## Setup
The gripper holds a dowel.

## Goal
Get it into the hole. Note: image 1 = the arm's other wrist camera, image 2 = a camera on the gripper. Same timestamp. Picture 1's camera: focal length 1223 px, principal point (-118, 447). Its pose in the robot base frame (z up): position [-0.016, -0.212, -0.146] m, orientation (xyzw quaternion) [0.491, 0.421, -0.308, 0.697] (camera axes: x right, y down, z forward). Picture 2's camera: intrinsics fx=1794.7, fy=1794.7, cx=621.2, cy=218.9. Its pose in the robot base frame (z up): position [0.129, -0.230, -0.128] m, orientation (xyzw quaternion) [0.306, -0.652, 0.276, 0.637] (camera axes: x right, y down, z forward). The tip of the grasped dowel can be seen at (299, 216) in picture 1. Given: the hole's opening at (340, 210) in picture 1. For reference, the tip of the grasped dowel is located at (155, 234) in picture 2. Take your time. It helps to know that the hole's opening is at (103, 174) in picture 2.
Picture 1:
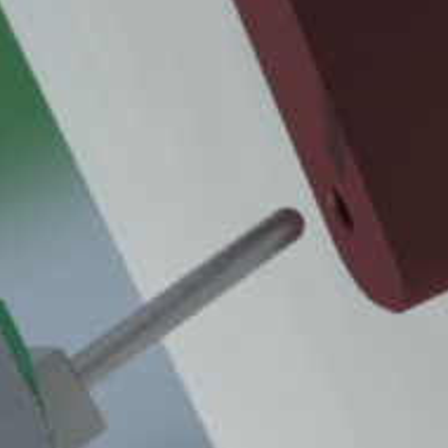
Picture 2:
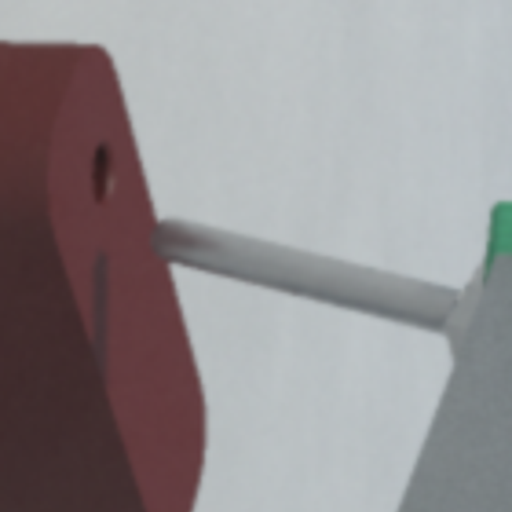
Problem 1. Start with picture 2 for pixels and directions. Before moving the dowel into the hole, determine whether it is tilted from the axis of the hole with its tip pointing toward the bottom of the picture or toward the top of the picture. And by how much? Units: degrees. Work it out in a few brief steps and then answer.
Tip at (155, 234)
30 mm back along its center line: (448, 311)
If it were straight, that would be at (487, 245)
The difference has a component of 64.0 px toward the bottom of the picture
At about 11.53 px/mm, that's 64.0 / 11.53 = 5.6 mm
Its back end leans asin(5.6 / 30) = 11° that way, so its tip points toward the top of the picture
So: 11° up

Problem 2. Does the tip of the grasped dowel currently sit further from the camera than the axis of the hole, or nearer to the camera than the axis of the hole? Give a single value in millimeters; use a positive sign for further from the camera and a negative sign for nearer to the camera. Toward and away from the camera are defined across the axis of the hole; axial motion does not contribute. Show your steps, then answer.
Picture 2: tip at (155, 234), hole at (103, 174)
Picture 1: tip at (299, 216), hole at (340, 210)
Let g be the gap along the axis, d the offset away from picture 2's camera, and s the offset downward in picture 2
s ≈ 5.3 mm
In picture 2 it looks 4.6 mm out along the axis: 0.95 g + 0.31 d - 0.01 s = 4.6
In picture 1 it looks -1.4 mm across the axis (down is positive): -0.84 d - 0.54 s = -1.4
Solving: g = 5.5 mm, d = -1.7 mm
So: -1.7

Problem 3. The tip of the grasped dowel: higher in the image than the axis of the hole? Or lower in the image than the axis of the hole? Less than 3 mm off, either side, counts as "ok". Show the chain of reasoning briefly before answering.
Tip at (155, 234), hole at (103, 174)
Gap along the axis ≈ 5.4 mm
Pushed straight in, it lands at (95, 233)
Its miss has a component of 58.8 px toward the bottom of the picture
Scale that way ≈ 11.04 px/mm
Offset = 58.8 / 11.04 = 5.3 mm
So: lower

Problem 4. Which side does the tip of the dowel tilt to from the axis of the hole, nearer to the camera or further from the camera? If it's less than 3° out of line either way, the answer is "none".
further
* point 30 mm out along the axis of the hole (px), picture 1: (96, 327)
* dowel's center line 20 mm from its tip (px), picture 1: (158, 317)
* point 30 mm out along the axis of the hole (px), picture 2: (431, 184)
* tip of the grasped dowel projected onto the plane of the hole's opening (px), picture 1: (346, 193)
